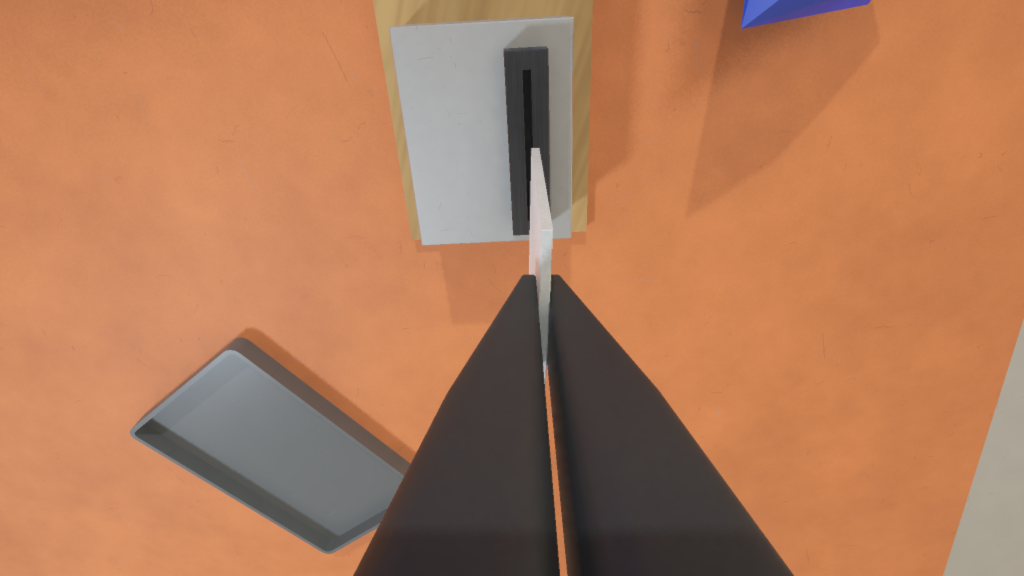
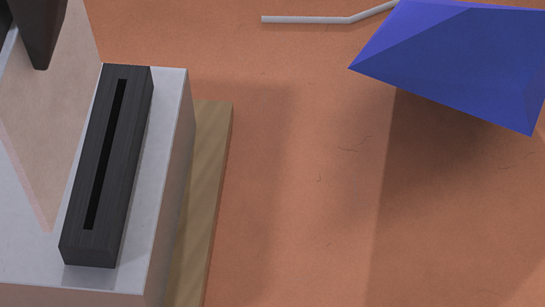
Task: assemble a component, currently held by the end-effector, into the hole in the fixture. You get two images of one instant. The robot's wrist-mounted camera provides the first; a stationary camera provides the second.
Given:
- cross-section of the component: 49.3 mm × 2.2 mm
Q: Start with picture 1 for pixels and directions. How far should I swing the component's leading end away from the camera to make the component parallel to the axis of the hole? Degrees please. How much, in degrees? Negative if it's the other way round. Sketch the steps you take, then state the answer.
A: If it were straight, the component would be seen about 23° from end-on
It's seen about 25° from end-on
Its back end leans 25 - 23 = 2° away from the camera, so its leading end points towards the camera
So: 2
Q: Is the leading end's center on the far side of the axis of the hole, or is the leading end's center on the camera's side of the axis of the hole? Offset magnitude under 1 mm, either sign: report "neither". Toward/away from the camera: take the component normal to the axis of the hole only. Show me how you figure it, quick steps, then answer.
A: Picture 1: leading end at [533, 229], hole at [529, 151]
Picture 2: leading end at [74, 145], hole at [105, 151]
Let g be the gap along the axis, d the offset away from picture 1's camera, and s the offset to the right in picture 1
s ≈ -2.2 mm
In picture 1 it looks 22.8 mm out along the axis: 0.25 g + 0.97 d + 0.03 s = 22.8
In picture 2 it looks 3.4 mm out along the axis: 0.58 g - 0.78 d - 0.25 s = 3.4
Solving: g = 27.2 mm, d = 16.6 mm
So: far side
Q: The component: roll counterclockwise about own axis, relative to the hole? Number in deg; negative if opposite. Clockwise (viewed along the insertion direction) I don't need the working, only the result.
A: -3
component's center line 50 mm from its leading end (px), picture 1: [541, 326]
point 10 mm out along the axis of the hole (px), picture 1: [530, 159]
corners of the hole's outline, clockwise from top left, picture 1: [522, 70], [530, 69], [535, 220], [527, 221]
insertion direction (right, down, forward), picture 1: [-0.01, -0.49, 0.87]
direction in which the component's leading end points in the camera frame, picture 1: [0.00, -0.52, 0.86]
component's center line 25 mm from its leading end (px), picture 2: [52, 86]
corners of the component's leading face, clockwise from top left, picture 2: [94, 64], [102, 65], [52, 233], [43, 232]
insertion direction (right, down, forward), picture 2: [0.03, 0.55, 0.83]
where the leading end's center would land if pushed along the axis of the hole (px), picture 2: [92, 202]
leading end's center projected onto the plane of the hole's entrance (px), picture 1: [529, 199]
